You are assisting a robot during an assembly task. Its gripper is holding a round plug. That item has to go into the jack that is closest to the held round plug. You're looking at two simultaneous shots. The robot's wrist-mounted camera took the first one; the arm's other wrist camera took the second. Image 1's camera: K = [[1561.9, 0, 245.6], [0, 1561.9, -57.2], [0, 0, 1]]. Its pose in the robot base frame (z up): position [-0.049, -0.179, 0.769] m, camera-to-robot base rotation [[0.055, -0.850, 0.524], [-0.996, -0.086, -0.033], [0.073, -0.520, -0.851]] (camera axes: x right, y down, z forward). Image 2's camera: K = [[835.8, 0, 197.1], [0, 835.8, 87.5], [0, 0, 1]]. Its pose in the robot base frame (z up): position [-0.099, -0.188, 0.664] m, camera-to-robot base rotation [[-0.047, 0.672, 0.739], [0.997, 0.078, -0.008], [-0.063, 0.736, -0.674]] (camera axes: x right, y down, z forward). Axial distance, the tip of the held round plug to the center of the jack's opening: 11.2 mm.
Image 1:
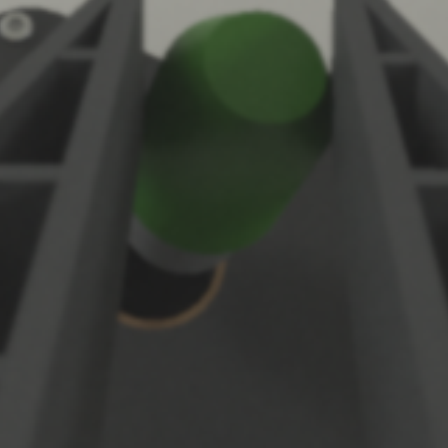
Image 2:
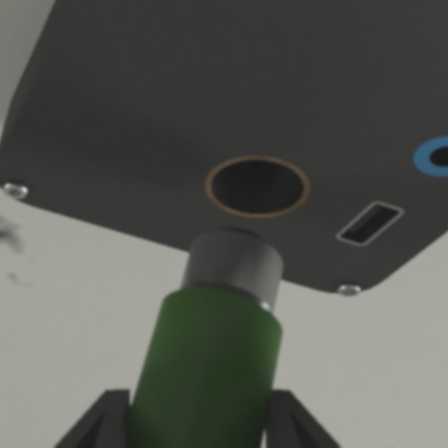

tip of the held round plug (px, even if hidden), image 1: (178, 218)
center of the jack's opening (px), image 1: (153, 258)
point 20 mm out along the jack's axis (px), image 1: (157, 199)
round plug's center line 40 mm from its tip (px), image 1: (262, 71)
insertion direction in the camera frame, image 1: [-0.07, 0.52, 0.85]
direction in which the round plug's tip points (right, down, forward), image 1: [-0.25, 0.52, 0.82]
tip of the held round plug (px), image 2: (239, 245)
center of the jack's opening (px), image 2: (257, 187)
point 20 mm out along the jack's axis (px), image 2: (255, 289)
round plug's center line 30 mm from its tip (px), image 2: (196, 420)
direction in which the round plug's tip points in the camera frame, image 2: [0.24, -0.73, 0.64]
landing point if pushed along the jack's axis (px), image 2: (241, 190)
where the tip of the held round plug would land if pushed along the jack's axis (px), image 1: (175, 250)
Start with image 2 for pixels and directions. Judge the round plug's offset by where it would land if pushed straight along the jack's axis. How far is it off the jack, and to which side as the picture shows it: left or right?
3 mm to the left
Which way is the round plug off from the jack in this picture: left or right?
left
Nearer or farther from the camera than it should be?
farther
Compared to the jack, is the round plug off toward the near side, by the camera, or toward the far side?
Toward the far side, 1 mm.
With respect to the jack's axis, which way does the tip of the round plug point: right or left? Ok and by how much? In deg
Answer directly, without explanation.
right, 10.3°
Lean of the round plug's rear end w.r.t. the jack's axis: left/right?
left
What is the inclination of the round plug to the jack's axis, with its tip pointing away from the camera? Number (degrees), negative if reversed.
-0.8
